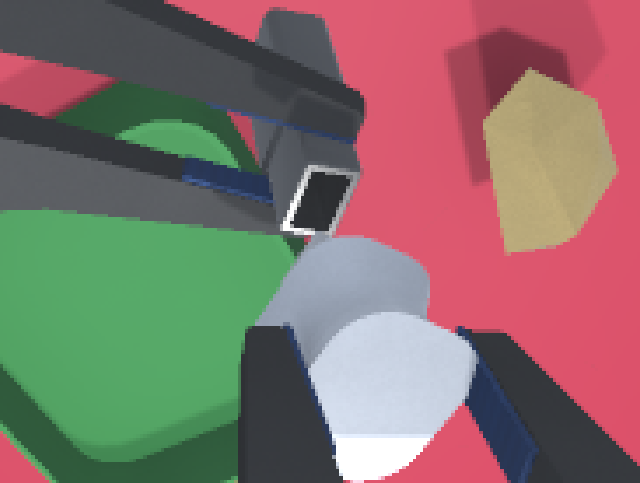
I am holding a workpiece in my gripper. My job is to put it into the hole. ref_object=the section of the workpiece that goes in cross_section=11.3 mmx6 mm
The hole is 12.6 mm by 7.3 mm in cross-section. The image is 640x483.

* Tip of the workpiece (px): [313, 262]
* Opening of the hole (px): [320, 202]
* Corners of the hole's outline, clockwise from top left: [312, 170], [352, 177], [327, 232], [288, 226]
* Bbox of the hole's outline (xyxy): [288, 170, 352, 232]
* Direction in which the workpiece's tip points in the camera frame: [-0.03, -0.55, 0.83]
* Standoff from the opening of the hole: 14.9 mm
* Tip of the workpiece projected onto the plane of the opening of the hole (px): [301, 208]
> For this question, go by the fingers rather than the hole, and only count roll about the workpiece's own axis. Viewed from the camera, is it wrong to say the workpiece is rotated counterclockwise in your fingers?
Yes
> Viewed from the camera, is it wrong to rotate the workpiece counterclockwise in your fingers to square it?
No
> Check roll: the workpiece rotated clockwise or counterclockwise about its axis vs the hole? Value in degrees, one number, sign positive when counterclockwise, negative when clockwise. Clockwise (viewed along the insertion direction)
-15
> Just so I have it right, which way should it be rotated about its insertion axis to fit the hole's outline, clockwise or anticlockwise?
Anticlockwise
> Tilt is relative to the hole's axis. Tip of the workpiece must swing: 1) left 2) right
2
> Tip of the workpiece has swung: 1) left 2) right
1
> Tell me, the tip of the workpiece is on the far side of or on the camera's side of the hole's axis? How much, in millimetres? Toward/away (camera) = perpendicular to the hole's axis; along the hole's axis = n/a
Far side, 0.3 mm
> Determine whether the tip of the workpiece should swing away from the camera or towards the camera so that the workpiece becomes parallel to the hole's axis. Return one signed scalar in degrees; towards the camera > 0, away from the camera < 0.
8
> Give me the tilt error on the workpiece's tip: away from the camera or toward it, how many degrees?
Away from the camera, 8°
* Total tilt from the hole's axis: 10°
